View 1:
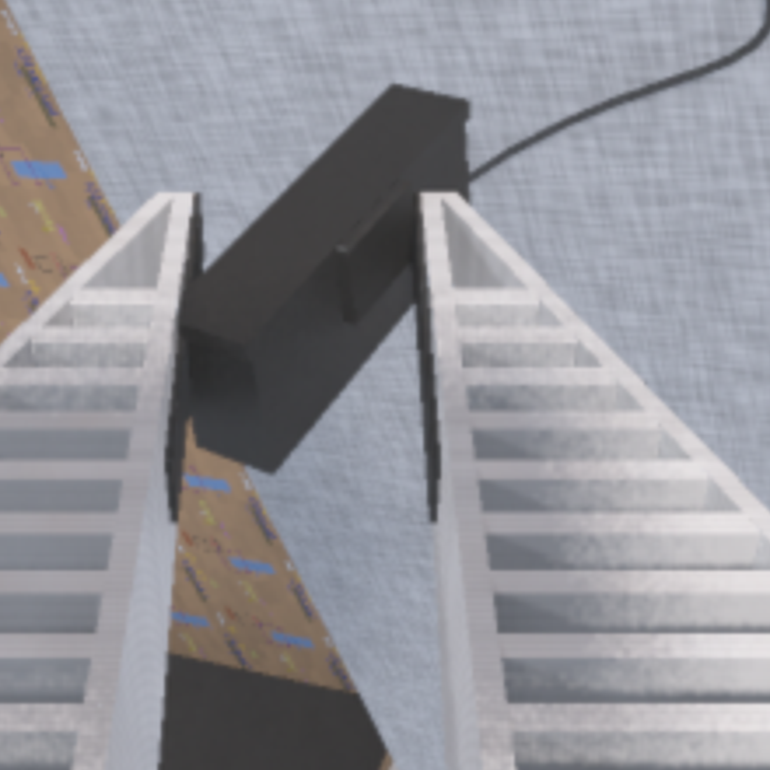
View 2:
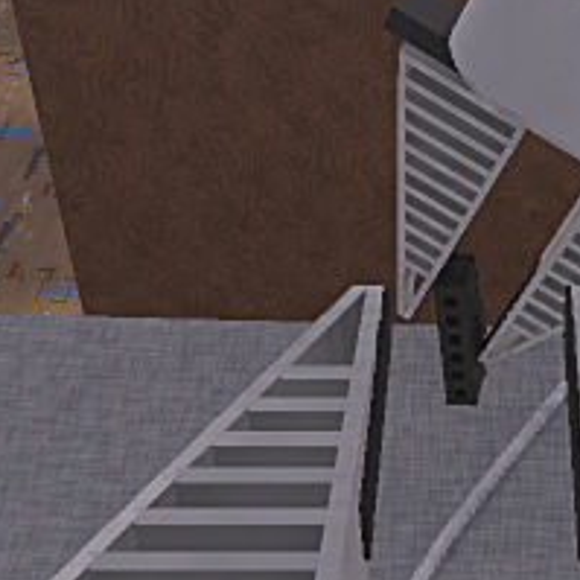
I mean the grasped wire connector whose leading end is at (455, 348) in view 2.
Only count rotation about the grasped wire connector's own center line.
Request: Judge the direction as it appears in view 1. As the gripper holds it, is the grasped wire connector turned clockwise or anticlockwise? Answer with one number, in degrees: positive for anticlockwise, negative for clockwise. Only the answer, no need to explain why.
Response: -31.4
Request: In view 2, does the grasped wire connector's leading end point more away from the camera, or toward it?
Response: toward
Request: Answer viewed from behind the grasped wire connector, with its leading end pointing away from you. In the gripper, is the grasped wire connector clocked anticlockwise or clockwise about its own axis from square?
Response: clockwise
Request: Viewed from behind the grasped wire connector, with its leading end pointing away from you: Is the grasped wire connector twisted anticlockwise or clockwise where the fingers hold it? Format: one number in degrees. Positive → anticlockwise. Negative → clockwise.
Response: -31.4
